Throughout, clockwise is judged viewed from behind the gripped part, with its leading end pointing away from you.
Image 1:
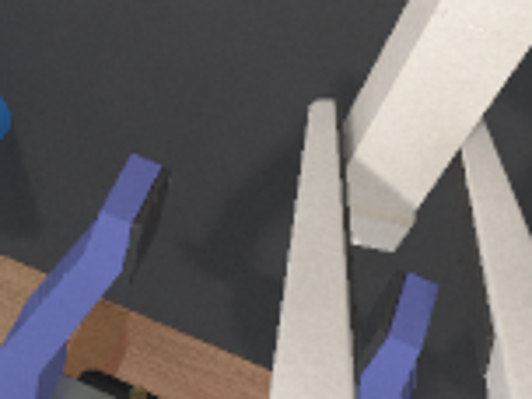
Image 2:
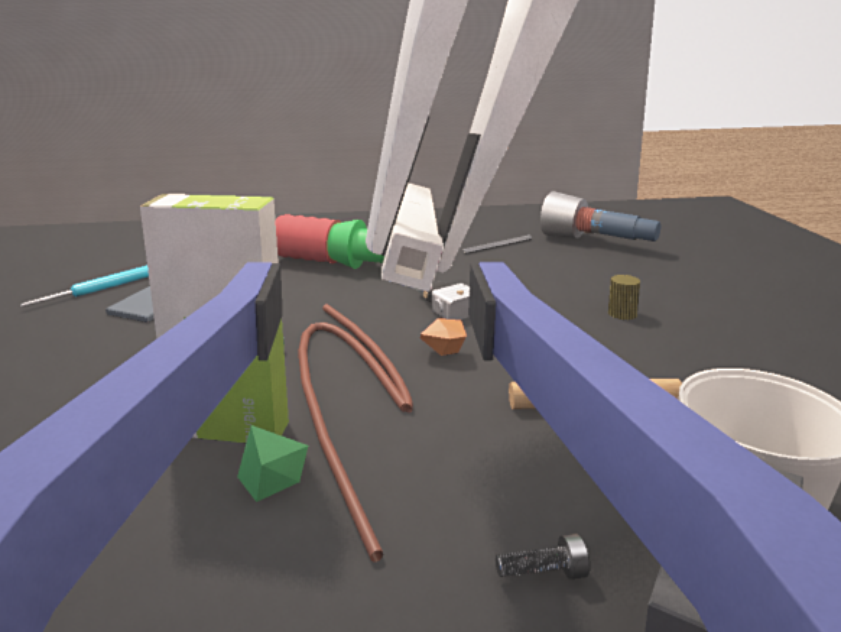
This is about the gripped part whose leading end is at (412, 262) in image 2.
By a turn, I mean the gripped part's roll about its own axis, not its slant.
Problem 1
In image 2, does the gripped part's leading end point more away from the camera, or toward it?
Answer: Toward
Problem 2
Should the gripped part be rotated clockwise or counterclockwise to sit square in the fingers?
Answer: Counterclockwise
